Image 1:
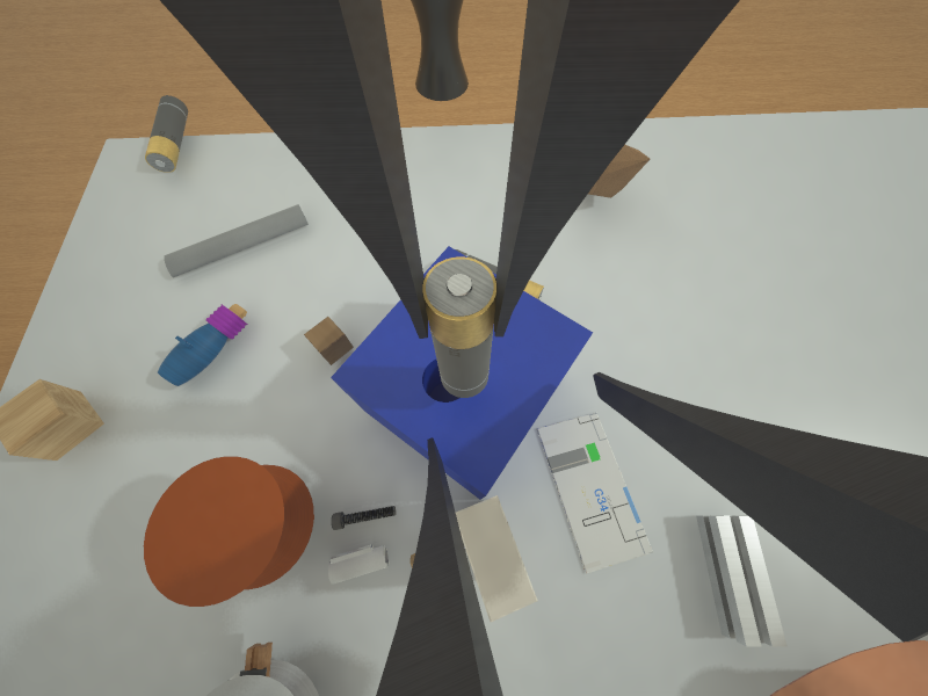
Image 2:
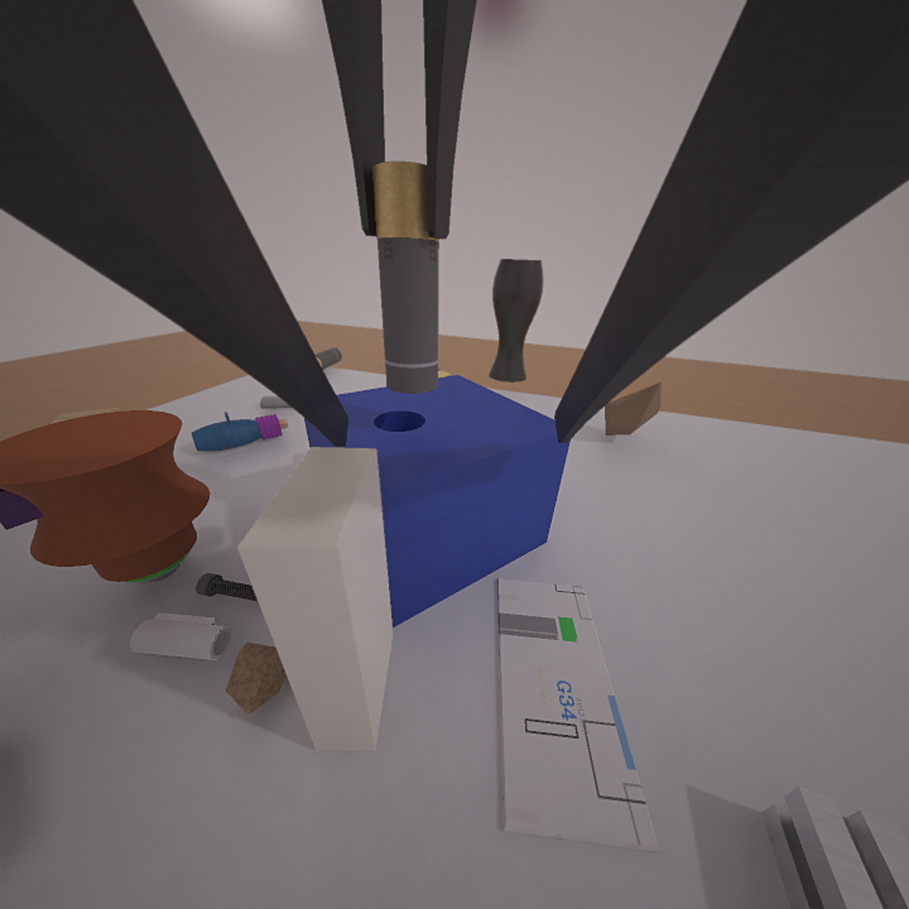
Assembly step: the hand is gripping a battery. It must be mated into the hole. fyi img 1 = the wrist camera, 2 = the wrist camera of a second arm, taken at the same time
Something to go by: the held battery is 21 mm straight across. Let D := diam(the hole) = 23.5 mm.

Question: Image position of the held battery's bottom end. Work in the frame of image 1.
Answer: (464, 375)
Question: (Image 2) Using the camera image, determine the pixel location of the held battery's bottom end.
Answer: (412, 386)
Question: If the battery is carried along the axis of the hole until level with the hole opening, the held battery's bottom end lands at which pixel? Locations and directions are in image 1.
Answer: (464, 387)
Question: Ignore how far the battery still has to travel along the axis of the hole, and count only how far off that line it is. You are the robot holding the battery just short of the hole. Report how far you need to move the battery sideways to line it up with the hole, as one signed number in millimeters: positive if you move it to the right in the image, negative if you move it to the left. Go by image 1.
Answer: -8.8 mm
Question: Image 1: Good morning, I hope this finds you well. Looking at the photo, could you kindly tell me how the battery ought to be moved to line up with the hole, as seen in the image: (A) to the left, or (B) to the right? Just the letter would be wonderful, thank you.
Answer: A
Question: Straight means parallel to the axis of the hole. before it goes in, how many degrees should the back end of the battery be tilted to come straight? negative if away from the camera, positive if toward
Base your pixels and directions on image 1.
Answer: +2.1°
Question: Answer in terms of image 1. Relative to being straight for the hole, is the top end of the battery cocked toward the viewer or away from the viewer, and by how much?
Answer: Away from the viewer, 2.1°
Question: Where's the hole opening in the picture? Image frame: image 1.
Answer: (446, 379)
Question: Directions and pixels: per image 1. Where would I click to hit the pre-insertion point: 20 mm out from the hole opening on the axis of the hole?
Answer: (444, 365)
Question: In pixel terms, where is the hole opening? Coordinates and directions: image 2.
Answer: (399, 420)
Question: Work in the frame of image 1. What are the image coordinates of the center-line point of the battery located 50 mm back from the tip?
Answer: (461, 321)
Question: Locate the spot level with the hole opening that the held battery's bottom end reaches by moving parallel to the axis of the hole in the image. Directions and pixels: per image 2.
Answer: (413, 428)
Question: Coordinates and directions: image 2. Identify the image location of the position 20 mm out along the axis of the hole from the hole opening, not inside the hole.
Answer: (397, 377)
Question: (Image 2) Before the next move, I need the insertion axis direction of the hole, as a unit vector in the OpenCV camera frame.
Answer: [-0.04, 0.87, 0.50]
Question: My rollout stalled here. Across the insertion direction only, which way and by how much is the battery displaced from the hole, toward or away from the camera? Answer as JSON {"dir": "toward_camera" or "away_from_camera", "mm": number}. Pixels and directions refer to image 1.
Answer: {"dir": "toward_camera", "mm": 5.1}
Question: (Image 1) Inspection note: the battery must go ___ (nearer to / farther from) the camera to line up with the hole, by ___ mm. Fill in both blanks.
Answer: Farther from, 5.1 mm
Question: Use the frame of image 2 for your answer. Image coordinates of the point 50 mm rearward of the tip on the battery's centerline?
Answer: (408, 244)
